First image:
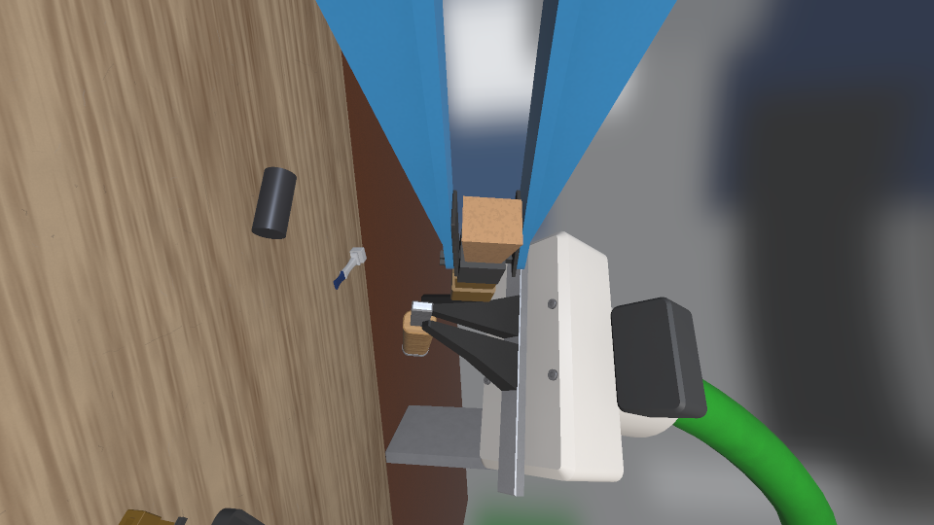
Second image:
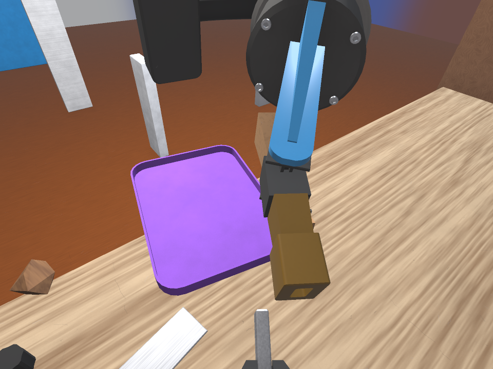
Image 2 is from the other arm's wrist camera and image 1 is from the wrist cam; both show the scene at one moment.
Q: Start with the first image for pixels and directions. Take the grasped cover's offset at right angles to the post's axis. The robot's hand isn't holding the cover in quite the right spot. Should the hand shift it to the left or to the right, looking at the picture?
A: It should shift it to the left.
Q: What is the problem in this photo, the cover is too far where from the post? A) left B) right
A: B
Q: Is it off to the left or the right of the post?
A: right
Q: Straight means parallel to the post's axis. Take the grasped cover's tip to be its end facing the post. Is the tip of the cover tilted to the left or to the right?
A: The tip is tilted to the right.
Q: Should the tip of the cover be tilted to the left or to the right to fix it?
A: The tip should be tilted to the left.
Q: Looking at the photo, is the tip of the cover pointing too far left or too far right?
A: It's pointing too far right.
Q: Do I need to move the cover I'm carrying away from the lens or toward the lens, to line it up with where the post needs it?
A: I need to move it toward the lens.
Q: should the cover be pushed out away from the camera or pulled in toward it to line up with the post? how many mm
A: pulled in toward the camera, 13.5 mm
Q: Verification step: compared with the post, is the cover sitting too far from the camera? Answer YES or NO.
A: YES
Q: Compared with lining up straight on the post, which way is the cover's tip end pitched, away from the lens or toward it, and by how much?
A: Away from the lens, 3°
